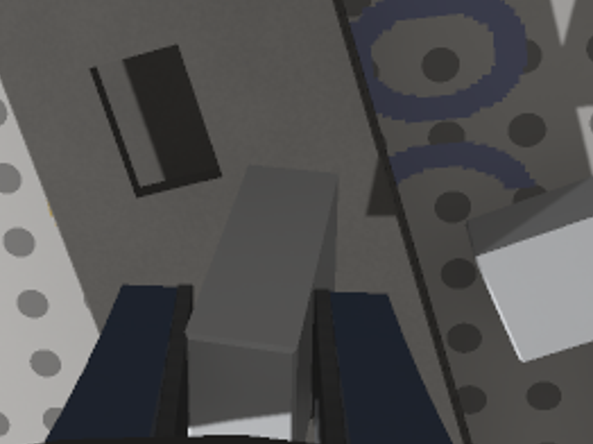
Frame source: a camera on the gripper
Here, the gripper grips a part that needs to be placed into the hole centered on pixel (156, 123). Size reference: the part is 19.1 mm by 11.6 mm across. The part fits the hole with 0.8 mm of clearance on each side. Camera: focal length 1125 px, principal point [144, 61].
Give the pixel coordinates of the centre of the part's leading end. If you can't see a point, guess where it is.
[292, 230]
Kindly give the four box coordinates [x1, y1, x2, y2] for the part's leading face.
[252, 166, 335, 292]
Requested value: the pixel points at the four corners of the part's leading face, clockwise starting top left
[252, 166], [335, 174], [331, 292], [253, 282]
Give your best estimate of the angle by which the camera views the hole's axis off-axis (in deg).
23°
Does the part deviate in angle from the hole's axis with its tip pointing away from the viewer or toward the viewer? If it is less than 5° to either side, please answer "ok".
Toward
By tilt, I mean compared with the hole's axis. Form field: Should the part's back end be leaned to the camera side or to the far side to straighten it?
The back end should be leaned 7° to the camera side.
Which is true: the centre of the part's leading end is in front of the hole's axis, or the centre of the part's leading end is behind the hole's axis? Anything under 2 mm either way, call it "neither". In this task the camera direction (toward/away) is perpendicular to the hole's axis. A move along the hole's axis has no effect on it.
Behind
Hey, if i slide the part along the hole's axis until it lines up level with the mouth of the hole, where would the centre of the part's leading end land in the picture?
[294, 192]
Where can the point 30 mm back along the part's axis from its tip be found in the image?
[250, 380]
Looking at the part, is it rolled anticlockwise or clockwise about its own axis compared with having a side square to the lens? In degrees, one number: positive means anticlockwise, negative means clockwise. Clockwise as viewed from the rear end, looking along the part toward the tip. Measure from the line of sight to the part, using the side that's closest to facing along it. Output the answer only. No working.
12
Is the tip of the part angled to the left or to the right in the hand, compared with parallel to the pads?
Right
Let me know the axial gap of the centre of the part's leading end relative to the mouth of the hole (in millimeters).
11.3 mm
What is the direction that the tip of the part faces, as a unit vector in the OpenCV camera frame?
[0.27, -0.41, 0.87]
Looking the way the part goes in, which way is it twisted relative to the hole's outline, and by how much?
Clockwise, 17°
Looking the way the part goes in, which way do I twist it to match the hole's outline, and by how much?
Counterclockwise, 17°
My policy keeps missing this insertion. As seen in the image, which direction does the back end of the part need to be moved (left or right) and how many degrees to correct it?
Right, 7 degrees
